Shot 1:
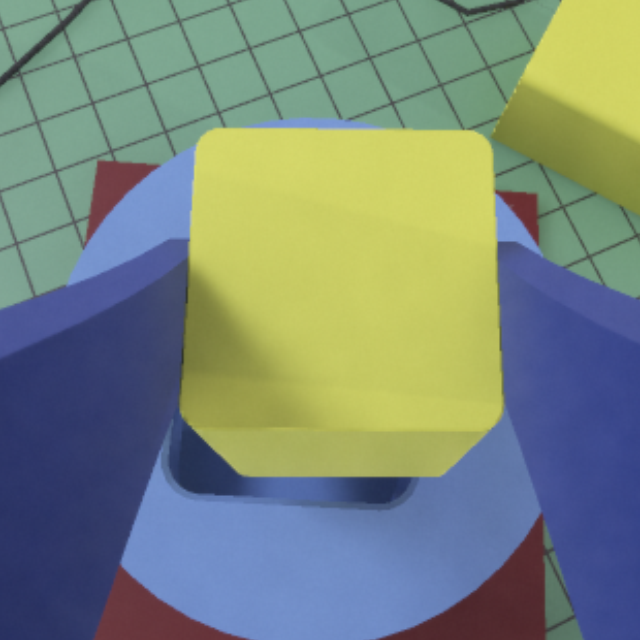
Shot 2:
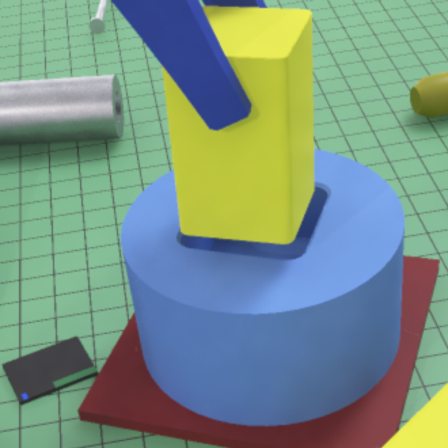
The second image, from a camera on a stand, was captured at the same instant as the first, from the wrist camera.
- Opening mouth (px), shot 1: [298, 373]
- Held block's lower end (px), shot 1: [342, 365]
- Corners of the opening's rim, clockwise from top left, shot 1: [191, 250], [419, 267], [412, 505], [163, 491]
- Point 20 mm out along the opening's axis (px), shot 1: [302, 353]
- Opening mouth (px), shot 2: [255, 214]
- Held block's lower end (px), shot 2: [249, 209]
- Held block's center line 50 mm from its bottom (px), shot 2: [240, 74]
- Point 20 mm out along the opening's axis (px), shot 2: [251, 166]
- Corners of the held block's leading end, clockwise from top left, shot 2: [211, 177], [316, 185], [292, 245], [178, 234]
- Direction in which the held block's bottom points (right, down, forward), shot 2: [0.07, 0.79, 0.61]
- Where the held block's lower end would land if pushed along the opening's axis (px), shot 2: [250, 227]
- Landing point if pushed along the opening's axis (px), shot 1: [339, 372]
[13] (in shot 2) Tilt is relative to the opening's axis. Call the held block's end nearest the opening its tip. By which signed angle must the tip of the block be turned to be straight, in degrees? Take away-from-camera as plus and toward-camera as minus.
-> +4°
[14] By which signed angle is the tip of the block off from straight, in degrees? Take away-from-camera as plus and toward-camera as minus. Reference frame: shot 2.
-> -4°
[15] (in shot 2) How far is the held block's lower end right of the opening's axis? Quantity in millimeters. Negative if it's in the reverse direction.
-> -2.0
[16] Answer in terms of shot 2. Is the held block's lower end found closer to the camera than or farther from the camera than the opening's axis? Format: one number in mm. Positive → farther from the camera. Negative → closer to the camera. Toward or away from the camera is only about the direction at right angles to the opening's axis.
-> -7.7
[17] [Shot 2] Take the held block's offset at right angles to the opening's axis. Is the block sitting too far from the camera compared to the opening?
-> No
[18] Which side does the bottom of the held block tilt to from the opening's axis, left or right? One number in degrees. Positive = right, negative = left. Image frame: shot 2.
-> -1
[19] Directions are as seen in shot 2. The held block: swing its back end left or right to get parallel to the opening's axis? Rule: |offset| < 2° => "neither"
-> neither
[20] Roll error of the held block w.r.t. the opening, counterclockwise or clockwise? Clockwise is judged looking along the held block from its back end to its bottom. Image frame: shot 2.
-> Counterclockwise
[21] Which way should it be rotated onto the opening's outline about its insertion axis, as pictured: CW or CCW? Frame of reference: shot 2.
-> CW
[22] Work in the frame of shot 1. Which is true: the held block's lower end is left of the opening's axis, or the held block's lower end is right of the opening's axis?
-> Right
